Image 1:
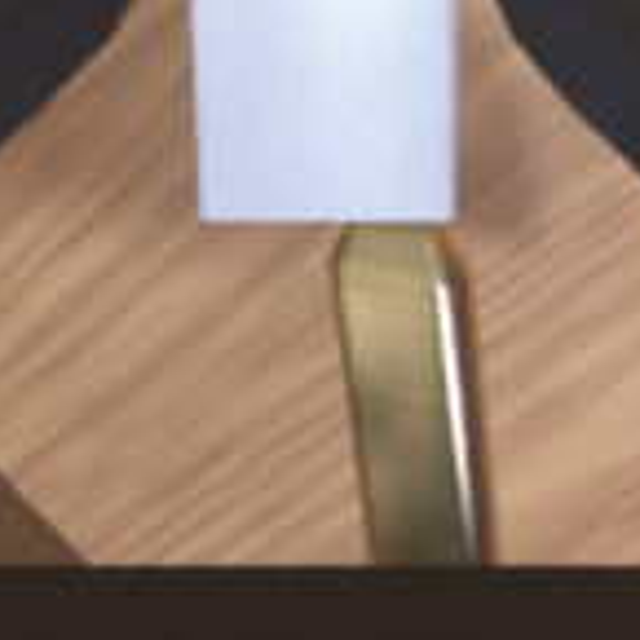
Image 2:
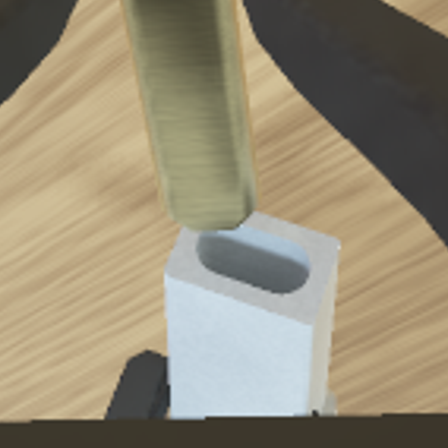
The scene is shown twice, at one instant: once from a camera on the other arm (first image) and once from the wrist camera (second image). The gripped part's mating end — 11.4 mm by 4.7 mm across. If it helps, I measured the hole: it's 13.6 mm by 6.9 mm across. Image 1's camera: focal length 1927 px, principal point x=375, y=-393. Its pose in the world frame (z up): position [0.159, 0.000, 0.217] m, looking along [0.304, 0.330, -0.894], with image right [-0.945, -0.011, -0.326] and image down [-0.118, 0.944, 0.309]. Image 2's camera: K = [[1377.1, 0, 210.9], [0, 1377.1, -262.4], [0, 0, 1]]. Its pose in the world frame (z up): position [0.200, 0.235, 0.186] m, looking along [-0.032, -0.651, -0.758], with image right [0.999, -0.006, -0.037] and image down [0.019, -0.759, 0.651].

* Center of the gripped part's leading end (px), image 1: x=394, y=218
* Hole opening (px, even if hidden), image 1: x=329, y=169
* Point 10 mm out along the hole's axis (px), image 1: x=330, y=279
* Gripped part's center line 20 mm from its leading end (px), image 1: x=419, y=427
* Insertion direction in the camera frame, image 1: [0.00, -0.93, -0.36]
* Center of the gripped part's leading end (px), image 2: x=214, y=220
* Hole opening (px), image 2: x=252, y=256
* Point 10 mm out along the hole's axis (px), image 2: x=254, y=207
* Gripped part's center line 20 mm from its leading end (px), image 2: x=195, y=108
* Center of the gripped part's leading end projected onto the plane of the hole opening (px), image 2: x=214, y=242
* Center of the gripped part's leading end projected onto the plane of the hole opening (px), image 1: x=394, y=168
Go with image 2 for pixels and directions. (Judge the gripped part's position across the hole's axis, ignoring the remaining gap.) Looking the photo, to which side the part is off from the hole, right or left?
Left
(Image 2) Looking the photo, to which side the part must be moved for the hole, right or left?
Right
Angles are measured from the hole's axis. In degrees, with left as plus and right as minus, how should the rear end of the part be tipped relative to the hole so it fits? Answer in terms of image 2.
-5°
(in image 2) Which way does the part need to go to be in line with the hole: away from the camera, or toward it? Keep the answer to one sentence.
It needs to go toward the camera.
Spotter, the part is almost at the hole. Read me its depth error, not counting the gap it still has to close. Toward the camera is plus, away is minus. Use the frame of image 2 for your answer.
-1.8 mm
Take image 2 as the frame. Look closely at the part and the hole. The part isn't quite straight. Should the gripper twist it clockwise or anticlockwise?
clockwise
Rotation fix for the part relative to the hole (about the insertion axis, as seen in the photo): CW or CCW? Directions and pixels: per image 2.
CW
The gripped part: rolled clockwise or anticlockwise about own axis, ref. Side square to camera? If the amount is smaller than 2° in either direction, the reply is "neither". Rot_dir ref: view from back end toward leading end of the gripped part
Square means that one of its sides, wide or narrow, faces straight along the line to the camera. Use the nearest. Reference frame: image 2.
Clockwise
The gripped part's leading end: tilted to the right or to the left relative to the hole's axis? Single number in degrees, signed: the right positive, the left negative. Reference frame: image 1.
-6
